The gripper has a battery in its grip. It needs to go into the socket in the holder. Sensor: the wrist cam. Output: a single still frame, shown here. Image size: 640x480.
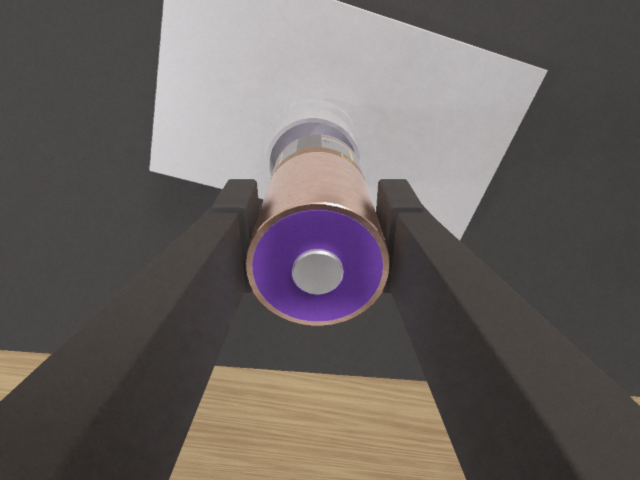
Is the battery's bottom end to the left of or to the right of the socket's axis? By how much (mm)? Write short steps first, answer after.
Tip at (317, 178), socket at (313, 166)
Gap along the axis ≈ 11.2 mm
Pushed straight in, it lands at (317, 166)
Its miss has a component of 4.2 px to the right
Scale that way ≈ 3.14 px/mm
Offset = 4.2 / 3.14 = 1.3 mm
Final answer: 1.3 mm right
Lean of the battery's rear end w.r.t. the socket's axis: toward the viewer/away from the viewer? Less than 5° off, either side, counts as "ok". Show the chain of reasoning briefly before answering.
If it were straight, the battery would be seen about 20° from end-on
It's seen about 19° from end-on
Its rear end leans 20 - 19 = 1° toward the viewer, so its tip points away from the viewer
Final answer: ok
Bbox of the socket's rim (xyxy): [269, 122, 356, 206]
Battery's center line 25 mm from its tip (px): (317, 213)
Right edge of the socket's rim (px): (356, 165)
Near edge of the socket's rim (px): (312, 122)
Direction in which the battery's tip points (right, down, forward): [0.00, -0.45, 0.89]
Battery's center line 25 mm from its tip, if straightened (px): (318, 215)
